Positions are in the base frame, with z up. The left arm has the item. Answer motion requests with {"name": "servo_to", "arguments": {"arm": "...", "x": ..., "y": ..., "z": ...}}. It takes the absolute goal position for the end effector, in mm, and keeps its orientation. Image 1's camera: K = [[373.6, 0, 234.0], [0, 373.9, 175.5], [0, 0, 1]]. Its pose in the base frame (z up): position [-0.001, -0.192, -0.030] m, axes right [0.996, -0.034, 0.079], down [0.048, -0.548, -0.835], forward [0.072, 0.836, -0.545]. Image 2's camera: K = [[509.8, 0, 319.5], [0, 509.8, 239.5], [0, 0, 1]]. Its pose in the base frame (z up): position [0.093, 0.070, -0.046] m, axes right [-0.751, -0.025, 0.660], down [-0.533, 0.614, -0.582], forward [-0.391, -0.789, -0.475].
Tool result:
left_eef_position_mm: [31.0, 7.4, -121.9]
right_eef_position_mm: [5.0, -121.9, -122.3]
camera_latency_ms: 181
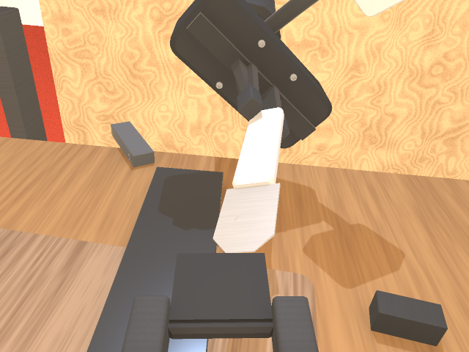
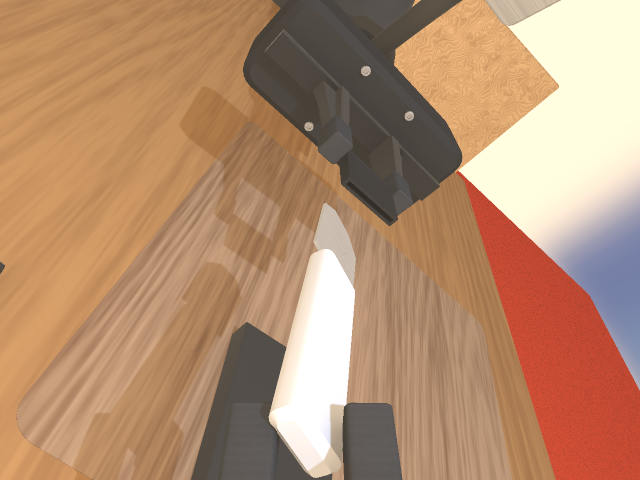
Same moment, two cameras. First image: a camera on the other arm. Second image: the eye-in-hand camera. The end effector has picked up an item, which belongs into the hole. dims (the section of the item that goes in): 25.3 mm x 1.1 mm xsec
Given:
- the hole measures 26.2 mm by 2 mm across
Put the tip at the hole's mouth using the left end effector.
{"name": "servo_to", "arguments": {"arm": "left", "x": 23.3, "y": -4.7, "z": -112.9}}
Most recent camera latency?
181 ms
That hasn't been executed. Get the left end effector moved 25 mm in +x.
{"name": "servo_to", "arguments": {"arm": "left", "x": 56.0, "y": 7.4, "z": -121.9}}
